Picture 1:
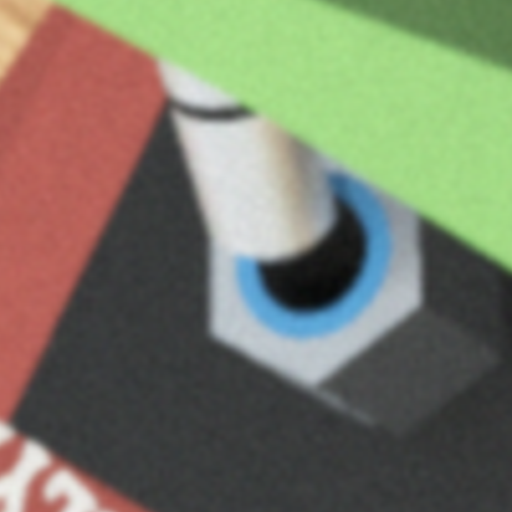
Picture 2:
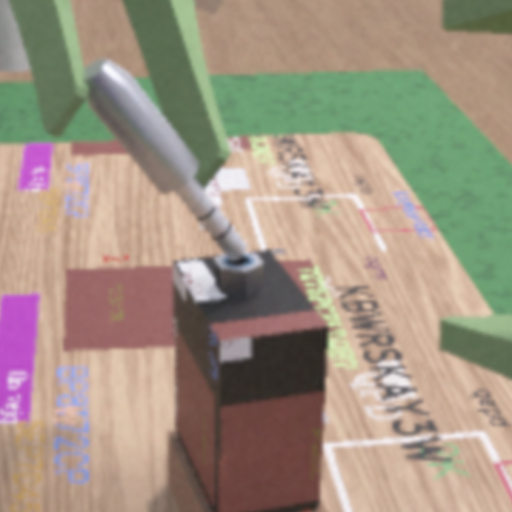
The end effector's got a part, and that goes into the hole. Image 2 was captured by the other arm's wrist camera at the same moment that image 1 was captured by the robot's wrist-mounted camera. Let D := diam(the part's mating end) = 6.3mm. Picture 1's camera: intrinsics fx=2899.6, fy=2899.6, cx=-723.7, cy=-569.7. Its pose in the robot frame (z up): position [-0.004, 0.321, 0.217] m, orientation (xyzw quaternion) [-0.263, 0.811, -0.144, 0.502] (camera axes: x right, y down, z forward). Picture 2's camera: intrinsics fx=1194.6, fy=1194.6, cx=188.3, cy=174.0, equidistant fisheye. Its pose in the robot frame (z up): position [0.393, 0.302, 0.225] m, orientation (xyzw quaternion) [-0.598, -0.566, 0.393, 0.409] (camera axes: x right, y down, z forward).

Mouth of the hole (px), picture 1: [312, 253]
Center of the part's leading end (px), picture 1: [276, 233]
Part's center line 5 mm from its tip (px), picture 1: [251, 152]
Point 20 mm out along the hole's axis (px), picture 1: [75, 102]
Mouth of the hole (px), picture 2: [238, 260]
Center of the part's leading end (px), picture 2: [239, 253]
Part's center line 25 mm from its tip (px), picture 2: [188, 189]
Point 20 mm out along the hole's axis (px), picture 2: [238, 192]
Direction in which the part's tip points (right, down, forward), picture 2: [0.55, 0.70, 0.45]
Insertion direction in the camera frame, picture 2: [0.01, 0.93, 0.36]
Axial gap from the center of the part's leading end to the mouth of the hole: 2 mm
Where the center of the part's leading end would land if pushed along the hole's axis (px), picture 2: [239, 261]
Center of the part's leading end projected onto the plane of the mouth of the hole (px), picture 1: [303, 250]
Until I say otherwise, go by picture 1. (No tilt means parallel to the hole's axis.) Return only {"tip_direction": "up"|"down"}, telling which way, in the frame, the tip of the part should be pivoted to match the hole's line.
{"tip_direction": "up"}
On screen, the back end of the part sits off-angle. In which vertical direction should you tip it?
Down
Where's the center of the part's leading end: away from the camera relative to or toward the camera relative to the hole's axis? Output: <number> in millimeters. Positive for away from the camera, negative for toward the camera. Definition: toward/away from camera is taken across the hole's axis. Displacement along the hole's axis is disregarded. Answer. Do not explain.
1
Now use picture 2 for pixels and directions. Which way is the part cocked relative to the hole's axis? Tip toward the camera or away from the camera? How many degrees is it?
13° away
